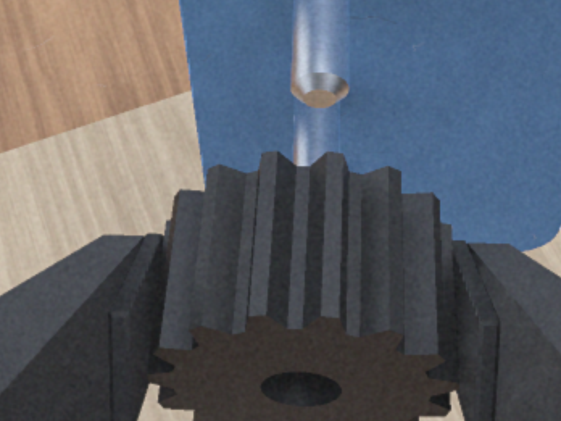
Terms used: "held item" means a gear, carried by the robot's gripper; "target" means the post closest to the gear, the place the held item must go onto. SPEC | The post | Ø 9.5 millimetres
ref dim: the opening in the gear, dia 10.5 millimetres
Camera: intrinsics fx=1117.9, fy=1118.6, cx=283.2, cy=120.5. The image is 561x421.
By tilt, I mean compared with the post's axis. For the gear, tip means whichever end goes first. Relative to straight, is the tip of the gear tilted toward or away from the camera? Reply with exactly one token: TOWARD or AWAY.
AWAY
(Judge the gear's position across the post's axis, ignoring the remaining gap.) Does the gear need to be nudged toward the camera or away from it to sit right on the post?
Away from it
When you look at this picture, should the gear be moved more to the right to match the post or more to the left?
right
